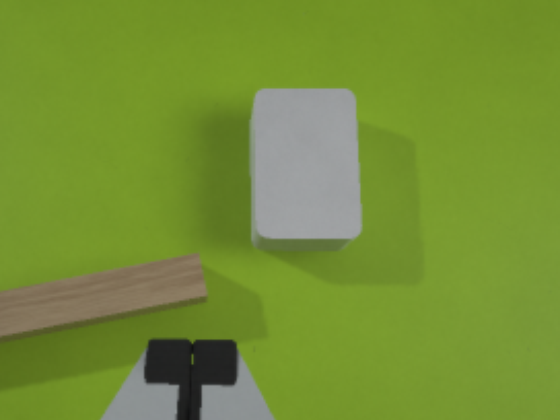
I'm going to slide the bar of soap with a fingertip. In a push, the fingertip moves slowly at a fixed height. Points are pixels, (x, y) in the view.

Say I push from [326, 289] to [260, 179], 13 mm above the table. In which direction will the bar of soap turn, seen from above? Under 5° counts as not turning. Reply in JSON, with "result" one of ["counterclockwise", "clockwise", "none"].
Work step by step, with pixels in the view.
In the view, it goes mostly up.
The center of mass is at [302, 170].
The push's line passes left of the center of mass.
Pushing up, left of the center of mass, turns it clockwise.
Answer: {"result": "clockwise"}
